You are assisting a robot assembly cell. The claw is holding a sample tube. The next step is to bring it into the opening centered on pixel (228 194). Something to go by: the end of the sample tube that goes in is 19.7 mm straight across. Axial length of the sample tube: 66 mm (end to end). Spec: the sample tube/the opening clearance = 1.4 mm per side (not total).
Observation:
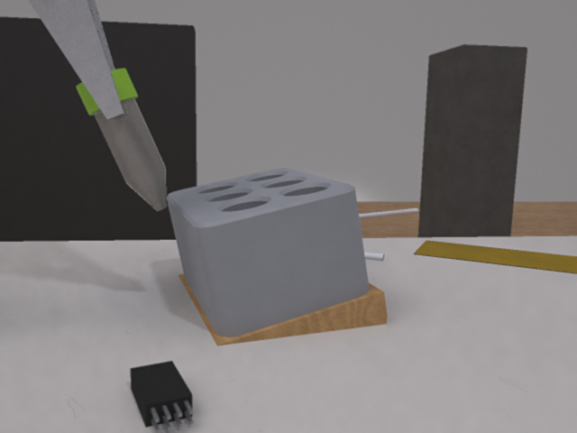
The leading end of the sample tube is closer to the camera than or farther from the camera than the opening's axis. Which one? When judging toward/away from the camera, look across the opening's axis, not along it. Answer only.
Closer
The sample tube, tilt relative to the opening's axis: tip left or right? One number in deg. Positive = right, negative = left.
+12
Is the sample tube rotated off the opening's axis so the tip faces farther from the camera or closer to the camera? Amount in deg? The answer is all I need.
3° closer
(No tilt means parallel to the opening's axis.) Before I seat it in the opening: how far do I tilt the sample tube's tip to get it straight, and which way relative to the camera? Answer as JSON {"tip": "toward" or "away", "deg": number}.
{"tip": "away", "deg": 3}
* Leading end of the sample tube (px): (161, 208)
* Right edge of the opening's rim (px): (249, 190)
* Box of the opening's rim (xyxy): [207, 189, 249, 200]
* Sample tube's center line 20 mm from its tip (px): (144, 170)
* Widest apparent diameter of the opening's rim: 43 px
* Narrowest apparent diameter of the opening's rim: 8 px
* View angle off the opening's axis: 80°
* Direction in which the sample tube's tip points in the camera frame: [0.37, 0.91, 0.21]
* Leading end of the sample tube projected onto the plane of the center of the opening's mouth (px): (163, 214)
